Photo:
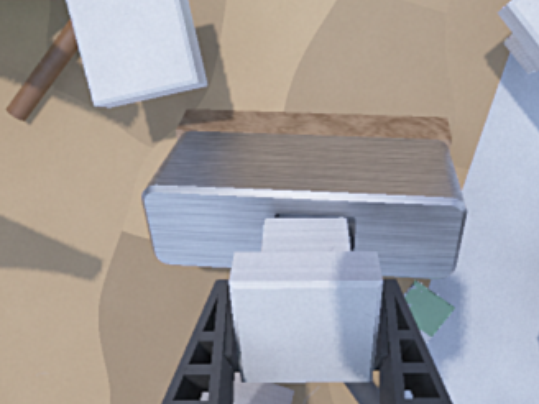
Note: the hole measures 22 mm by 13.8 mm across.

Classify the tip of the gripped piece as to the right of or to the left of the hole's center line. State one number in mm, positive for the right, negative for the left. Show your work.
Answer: Tip at (305, 238), hole at (315, 235)
Gap along the axis ≈ 2.9 mm
Pushed straight in, it lands at (306, 232)
Its miss has a component of 8.6 px to the left
Scale that way ≈ 3.63 px/mm
Offset = 8.6 / 3.63 = 2.4 mm
So: -2.4

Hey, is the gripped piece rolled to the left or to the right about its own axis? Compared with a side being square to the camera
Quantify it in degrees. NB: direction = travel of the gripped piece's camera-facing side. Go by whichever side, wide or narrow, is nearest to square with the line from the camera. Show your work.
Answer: Across its tip, its midline runs from (265, 239) to (346, 238)
Square to the camera, that would run from (265, 239) to (346, 238)
So it's rolled about 0°
So: 0°

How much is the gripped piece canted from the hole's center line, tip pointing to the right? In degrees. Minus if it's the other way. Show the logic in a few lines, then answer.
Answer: Tip at (305, 238)
30 mm back along its center line: (306, 317)
If it were straight, that would be at (293, 317)
The difference has a component of 12.7 px to the right
At about 4.48 px/mm, that's 12.7 / 4.48 = 2.8 mm
Its back end leans asin(2.8 / 30) = 5° that way, so its tip points to the left
So: -5

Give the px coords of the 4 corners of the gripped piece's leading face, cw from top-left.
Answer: (264, 218), (346, 217), (345, 258), (266, 258)

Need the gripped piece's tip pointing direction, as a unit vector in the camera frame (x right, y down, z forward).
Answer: [-0.01, -0.57, 0.82]

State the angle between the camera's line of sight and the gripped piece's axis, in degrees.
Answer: 36
